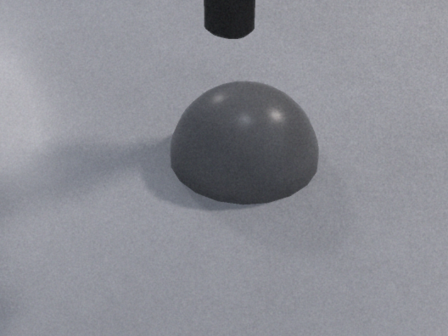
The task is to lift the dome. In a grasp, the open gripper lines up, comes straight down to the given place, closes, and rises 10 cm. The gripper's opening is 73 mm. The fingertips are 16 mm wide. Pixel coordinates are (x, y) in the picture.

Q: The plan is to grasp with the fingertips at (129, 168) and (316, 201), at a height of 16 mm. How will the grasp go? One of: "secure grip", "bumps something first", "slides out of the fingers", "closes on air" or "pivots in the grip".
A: closes on air
